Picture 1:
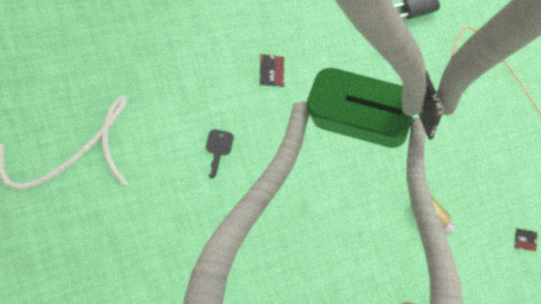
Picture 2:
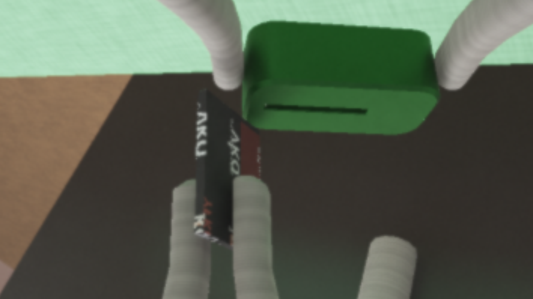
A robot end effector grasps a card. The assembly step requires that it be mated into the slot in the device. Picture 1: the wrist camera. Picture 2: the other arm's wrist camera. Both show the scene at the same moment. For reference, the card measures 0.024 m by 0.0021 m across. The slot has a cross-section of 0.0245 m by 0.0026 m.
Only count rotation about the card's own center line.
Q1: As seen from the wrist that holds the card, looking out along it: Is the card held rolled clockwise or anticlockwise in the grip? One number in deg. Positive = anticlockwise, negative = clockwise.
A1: 20
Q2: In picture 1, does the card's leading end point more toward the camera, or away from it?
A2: away
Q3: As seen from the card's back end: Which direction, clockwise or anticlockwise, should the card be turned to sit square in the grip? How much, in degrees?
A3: clockwise, 20°
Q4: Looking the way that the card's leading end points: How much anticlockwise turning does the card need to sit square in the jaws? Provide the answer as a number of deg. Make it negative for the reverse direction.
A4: -20
